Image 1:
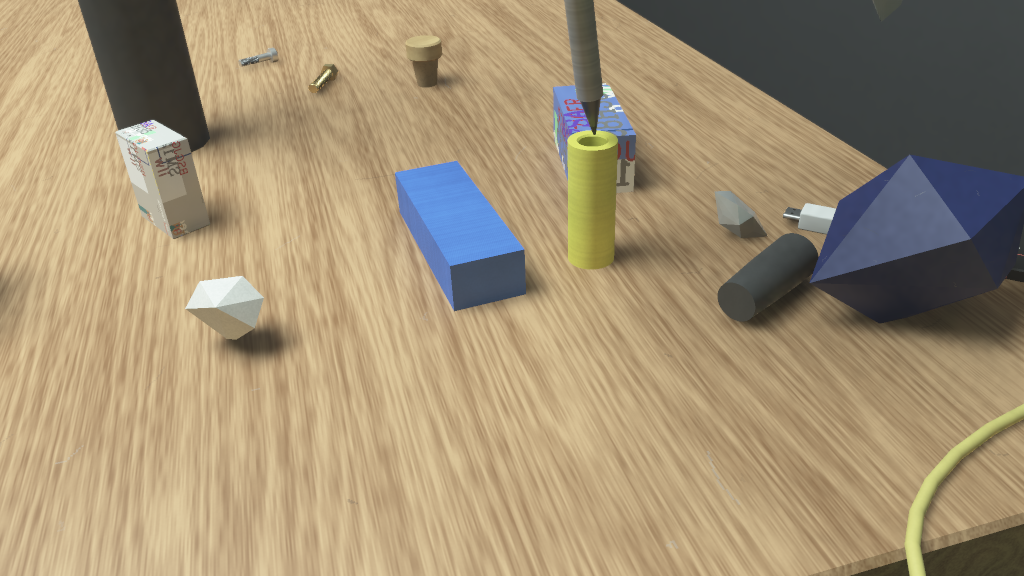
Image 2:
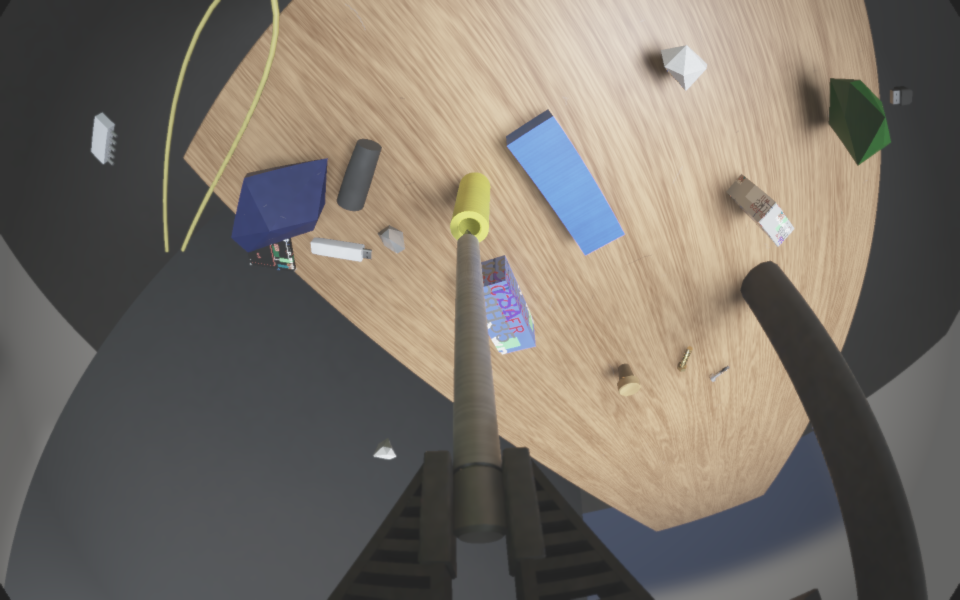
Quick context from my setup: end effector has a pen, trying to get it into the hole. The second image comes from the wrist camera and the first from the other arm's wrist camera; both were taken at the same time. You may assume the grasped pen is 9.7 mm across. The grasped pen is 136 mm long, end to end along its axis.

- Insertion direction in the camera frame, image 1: [0.04, 0.84, 0.55]
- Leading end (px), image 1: (594, 134)
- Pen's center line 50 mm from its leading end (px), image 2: (469, 283)
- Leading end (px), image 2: (467, 230)
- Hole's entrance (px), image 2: (469, 228)
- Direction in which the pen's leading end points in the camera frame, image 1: [0.17, 0.75, 0.64]
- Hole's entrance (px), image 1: (592, 140)
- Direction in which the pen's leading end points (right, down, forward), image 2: [-0.05, -0.55, 0.83]
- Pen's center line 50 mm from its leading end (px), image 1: (579, 4)
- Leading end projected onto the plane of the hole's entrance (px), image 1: (594, 140)
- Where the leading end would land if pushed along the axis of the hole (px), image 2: (467, 227)
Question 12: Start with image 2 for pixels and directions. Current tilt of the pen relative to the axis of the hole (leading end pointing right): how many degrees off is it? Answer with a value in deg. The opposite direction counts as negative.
-3.7
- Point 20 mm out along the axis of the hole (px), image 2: (466, 251)
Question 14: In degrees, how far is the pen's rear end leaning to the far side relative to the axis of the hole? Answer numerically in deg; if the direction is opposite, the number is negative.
-9.4
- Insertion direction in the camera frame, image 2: [0.04, -0.67, 0.74]
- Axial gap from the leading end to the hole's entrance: 2.6 mm
